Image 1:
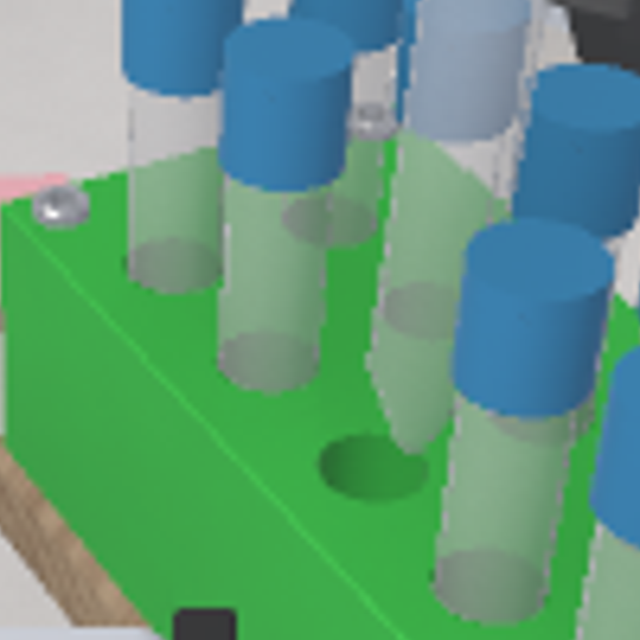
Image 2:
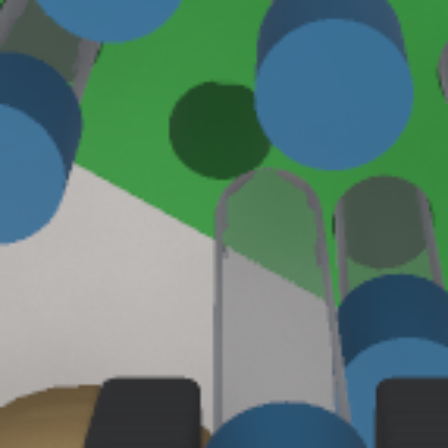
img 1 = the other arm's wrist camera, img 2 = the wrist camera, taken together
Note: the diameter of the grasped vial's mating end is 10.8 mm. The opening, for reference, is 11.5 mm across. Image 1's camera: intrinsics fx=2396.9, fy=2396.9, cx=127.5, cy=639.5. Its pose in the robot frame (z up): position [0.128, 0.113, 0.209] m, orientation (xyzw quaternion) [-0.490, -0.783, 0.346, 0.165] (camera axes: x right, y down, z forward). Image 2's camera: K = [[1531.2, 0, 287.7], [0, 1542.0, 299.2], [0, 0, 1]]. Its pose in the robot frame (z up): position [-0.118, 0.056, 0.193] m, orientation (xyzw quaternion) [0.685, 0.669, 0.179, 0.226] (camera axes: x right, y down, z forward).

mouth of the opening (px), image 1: (373, 467)
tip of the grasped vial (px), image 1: (410, 446)
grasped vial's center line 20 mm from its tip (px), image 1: (438, 279)
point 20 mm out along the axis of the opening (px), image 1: (390, 304)
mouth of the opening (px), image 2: (221, 130)
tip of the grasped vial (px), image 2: (266, 179)
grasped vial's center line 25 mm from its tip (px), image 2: (273, 289)
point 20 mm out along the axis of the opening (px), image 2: (213, 208)
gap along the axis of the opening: 6.5 mm
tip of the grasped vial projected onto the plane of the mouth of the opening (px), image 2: (266, 155)
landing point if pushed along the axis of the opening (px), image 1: (404, 497)
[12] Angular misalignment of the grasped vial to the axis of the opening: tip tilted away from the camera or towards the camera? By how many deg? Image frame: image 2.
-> 0.2 degrees away
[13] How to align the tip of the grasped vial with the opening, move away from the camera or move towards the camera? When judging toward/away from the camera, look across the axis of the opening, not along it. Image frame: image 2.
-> towards
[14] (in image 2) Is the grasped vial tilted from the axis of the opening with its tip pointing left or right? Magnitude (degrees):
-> 2.2 degrees left
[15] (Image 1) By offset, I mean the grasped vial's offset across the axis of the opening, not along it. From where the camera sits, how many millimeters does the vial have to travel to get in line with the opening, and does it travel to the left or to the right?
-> 3.5 mm, to the left
